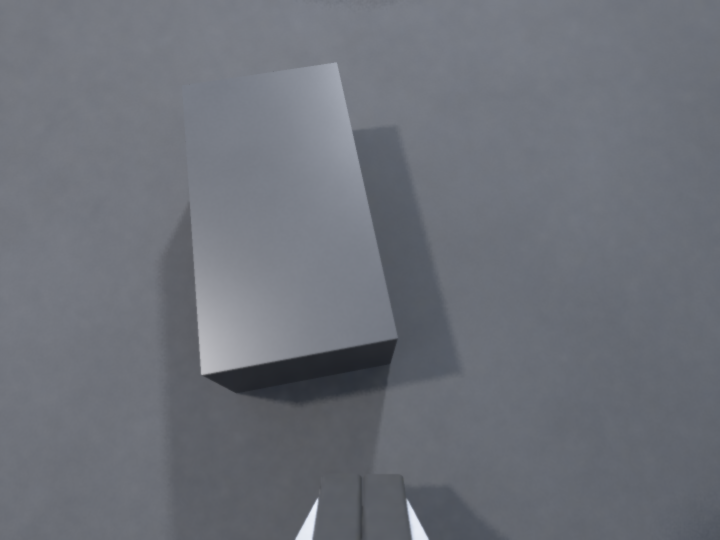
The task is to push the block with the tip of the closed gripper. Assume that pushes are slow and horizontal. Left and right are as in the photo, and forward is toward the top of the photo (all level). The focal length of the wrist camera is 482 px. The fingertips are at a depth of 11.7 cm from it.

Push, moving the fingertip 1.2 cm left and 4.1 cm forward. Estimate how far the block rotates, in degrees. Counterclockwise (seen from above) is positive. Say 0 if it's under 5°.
0

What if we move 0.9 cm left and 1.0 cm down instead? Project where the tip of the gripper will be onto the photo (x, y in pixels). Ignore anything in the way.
(326, 488)
